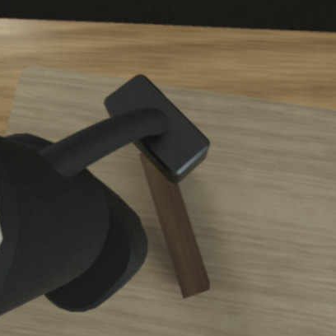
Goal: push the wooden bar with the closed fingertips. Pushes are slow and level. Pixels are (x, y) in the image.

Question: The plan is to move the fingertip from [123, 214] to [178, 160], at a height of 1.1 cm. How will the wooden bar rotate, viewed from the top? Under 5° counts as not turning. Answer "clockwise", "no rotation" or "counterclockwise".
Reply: clockwise
